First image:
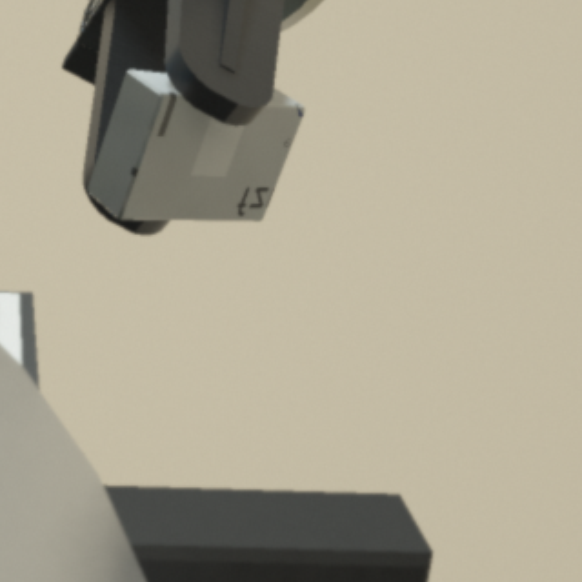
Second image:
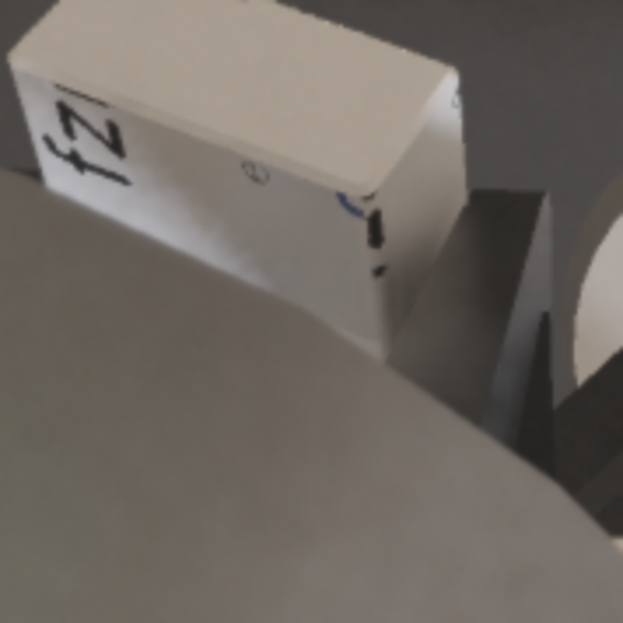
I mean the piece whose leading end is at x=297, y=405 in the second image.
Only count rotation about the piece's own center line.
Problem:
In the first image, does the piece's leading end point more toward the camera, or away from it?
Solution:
toward
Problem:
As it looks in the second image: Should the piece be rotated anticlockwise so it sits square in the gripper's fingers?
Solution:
yes
